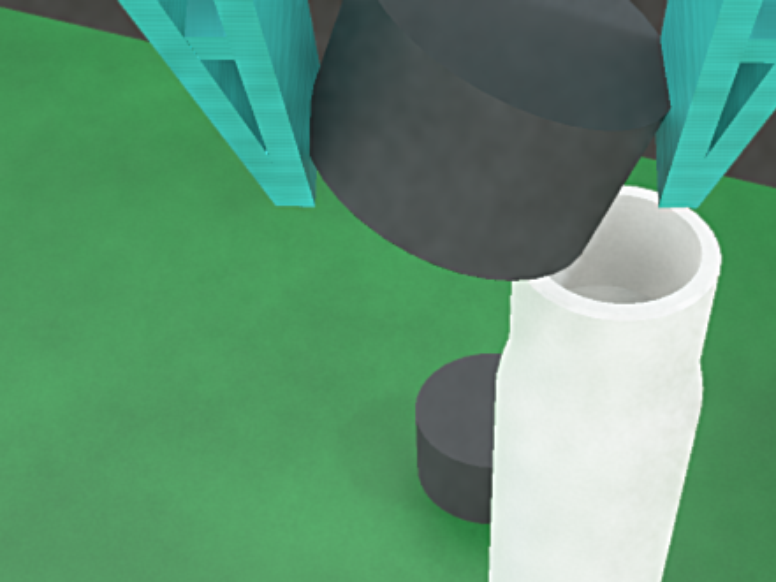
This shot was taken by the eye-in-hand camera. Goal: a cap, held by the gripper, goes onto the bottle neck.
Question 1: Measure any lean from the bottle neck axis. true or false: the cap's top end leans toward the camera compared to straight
false
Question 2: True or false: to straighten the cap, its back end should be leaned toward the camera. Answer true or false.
true
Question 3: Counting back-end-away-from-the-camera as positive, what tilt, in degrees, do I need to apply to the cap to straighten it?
-2 degrees
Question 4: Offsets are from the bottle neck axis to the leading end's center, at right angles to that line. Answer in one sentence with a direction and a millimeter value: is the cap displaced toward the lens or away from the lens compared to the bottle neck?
It is displaced 15.7 mm toward the lens.
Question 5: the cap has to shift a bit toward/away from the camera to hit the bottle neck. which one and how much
away, 15.7 mm
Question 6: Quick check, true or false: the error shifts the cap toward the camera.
True
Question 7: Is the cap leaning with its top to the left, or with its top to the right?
Top to the right
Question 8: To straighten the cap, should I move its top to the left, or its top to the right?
Top to the left
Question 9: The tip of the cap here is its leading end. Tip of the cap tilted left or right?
Left
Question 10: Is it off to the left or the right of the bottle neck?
left
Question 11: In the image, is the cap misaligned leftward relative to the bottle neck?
Yes
